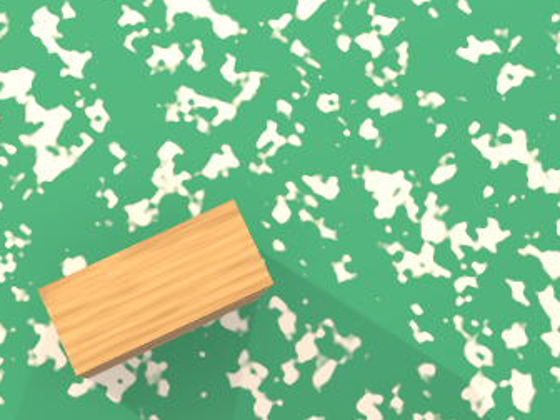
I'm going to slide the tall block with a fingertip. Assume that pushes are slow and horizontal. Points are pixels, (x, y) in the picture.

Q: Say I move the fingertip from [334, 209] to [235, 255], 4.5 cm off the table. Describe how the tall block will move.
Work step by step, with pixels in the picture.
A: In the picture, it goes mostly left.
The center of mass is at [155, 294].
The push's line passes through the center of mass.
Pushing left, through the center of mass, slides it with almost no turn.
Answer: It slides along with almost no turn.
